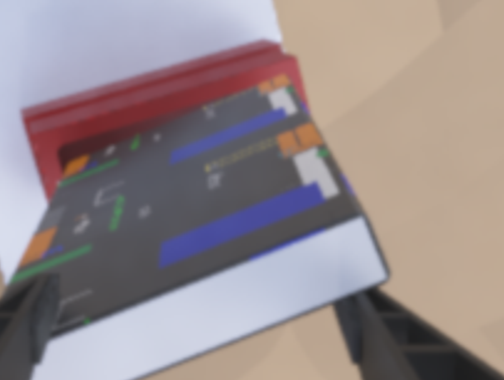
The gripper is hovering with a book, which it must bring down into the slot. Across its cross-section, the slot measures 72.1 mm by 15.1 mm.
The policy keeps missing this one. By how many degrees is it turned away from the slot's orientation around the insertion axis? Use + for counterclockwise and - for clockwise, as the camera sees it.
8°
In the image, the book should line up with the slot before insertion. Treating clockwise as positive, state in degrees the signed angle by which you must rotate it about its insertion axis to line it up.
+8°
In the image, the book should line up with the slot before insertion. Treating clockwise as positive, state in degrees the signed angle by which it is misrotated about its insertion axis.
-8°
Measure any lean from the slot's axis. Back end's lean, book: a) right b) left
b
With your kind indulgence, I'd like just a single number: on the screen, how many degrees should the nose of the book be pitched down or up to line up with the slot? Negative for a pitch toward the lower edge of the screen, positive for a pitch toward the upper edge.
-3°
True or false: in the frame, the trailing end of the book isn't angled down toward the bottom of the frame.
False
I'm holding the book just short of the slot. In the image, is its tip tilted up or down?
Up
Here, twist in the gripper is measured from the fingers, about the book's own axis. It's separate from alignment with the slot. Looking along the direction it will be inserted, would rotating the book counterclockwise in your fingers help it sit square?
No
